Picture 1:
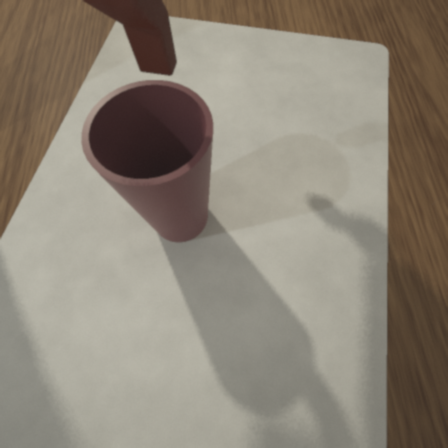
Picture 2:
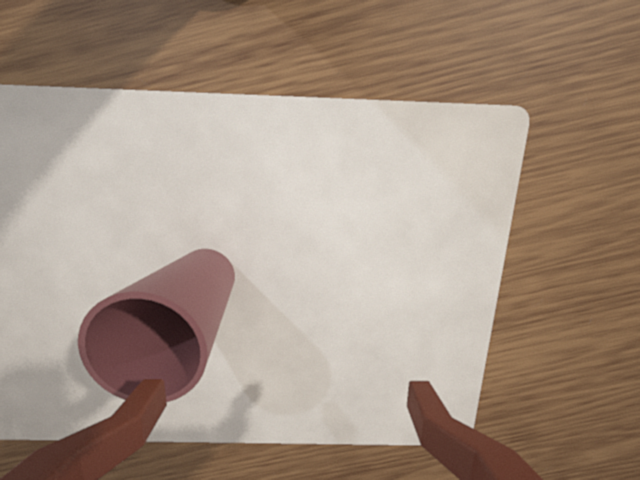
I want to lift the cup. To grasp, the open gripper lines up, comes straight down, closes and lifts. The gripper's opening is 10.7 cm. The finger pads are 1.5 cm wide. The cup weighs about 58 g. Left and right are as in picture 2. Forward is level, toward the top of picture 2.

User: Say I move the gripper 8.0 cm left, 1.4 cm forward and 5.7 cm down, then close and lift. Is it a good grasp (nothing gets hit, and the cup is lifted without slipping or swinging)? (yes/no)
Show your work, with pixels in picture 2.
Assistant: Open fingertips: [65, 307] and [248, 309]
Their height above the table: 7.1 cm
Way in: clear.
The fingers overlap it by 3.4 cm from their tips.
Width at the pads: 5.9 cm
Once gripped, the pads press on it about 5° from head-on.
Weight: about 58 g
Center of mass: [183, 303], 0.6 cm horizontally from the middle of where it's gripped
The pads can hold that.
Answer: yes

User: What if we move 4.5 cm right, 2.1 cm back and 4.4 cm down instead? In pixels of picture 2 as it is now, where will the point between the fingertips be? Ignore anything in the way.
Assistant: [370, 371]

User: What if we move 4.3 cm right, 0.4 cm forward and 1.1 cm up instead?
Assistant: [390, 401]

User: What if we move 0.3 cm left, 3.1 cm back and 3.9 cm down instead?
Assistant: [289, 392]

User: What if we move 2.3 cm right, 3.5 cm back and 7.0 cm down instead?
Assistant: [330, 365]

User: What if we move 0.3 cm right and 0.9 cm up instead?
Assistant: [293, 408]

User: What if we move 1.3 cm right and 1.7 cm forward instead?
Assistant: [316, 359]

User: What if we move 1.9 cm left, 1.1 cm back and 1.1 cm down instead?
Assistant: [250, 397]

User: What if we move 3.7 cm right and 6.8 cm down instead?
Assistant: [352, 319]
